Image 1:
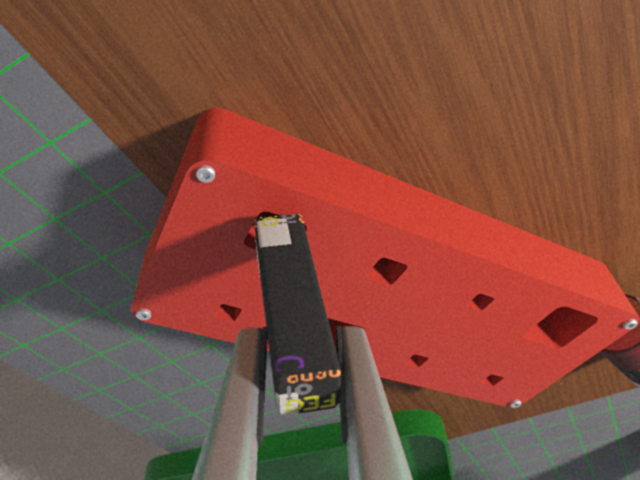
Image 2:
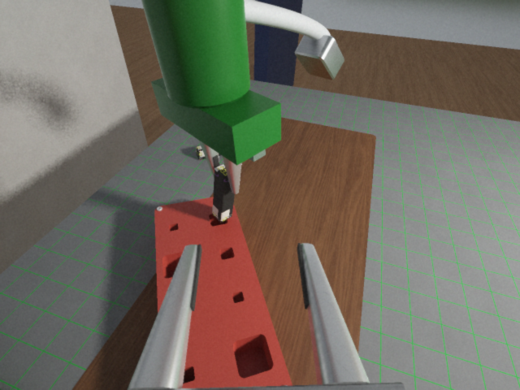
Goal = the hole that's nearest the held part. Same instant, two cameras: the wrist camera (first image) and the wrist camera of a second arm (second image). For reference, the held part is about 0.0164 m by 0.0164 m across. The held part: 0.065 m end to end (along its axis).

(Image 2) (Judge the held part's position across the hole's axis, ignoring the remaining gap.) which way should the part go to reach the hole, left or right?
left
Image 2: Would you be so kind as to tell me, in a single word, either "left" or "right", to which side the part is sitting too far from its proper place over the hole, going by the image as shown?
right
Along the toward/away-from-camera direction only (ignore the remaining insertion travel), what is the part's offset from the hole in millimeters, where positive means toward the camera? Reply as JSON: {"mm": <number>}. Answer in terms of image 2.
{"mm": -1}
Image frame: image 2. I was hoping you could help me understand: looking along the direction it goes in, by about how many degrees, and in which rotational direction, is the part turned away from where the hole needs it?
26° counterclockwise
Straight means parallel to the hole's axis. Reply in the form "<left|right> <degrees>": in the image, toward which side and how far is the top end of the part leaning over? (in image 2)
right 6
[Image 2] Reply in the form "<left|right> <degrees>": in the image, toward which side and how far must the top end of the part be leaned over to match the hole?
left 6
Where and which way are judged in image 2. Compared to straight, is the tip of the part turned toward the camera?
No
